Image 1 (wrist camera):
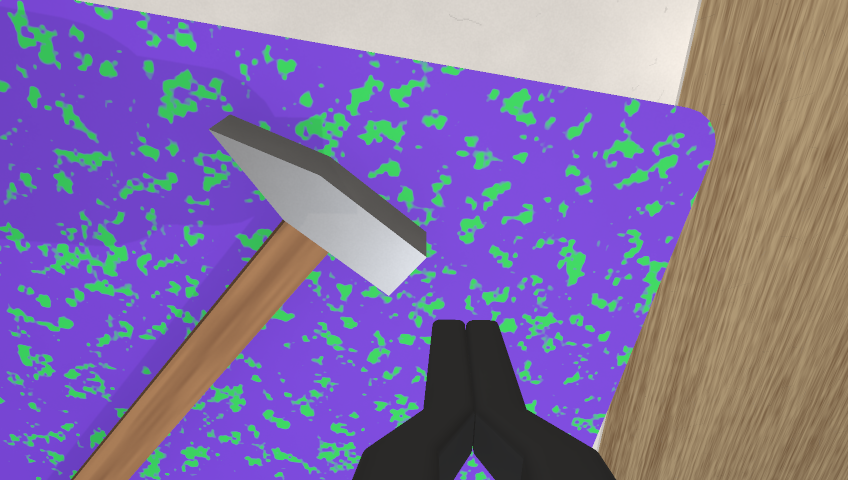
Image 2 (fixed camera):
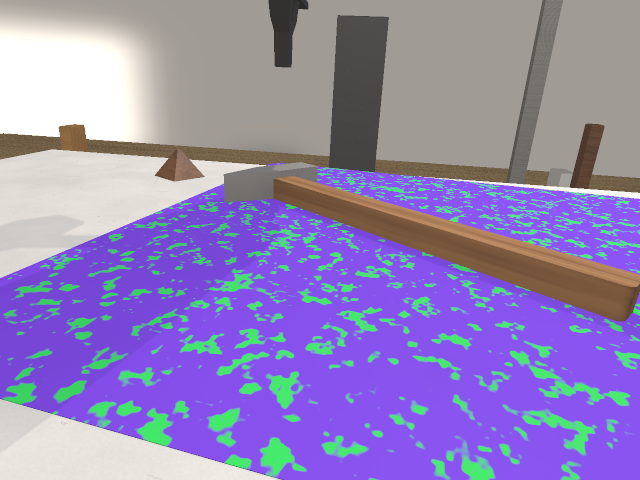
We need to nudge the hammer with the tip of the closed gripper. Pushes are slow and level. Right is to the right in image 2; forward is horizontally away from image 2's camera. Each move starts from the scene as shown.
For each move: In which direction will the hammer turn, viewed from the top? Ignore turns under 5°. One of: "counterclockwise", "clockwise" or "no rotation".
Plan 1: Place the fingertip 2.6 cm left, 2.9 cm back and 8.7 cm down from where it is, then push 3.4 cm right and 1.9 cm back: no rotation
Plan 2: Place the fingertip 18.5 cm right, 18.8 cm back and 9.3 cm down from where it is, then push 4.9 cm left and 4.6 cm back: clockwise
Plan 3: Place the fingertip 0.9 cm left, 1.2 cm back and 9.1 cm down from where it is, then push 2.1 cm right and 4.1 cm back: no rotation
